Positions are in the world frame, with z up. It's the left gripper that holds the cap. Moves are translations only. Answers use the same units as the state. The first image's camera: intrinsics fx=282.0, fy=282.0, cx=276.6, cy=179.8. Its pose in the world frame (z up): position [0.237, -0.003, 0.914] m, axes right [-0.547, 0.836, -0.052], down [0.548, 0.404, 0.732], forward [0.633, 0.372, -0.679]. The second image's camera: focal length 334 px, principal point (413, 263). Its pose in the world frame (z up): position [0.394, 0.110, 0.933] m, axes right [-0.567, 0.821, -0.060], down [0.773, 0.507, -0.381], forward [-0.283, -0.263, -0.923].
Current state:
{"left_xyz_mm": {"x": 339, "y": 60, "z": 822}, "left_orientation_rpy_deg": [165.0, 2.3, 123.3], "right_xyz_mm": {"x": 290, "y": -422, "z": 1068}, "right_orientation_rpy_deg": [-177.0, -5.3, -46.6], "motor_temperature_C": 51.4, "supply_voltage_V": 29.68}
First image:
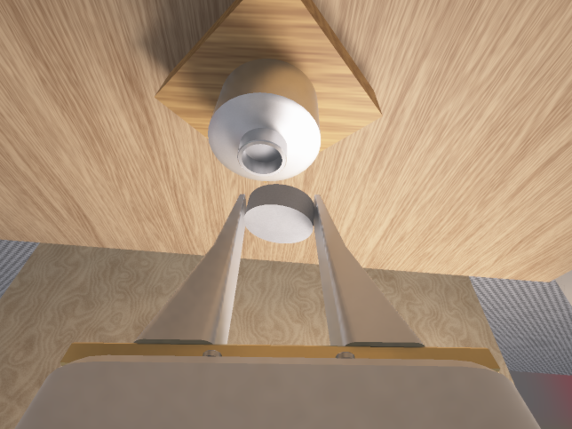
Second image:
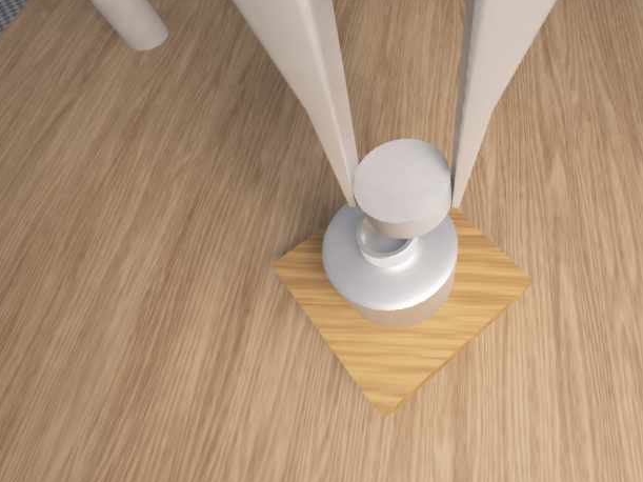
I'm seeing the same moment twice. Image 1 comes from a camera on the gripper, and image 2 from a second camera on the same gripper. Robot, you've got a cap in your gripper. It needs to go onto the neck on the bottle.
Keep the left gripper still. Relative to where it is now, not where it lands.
{"x": 0, "y": 0, "z": 0}

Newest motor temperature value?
51.4 C

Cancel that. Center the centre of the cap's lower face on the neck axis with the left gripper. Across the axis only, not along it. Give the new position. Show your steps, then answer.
Now at {"x": 339, "y": 60, "z": 822}
Move by {"x": 5, "y": -13, "z": 0}
x: 339 + 5 = 344
y: 60 - 13 = 47
z: 822 + 0 = 822
Answer: {"x": 344, "y": 47, "z": 822}
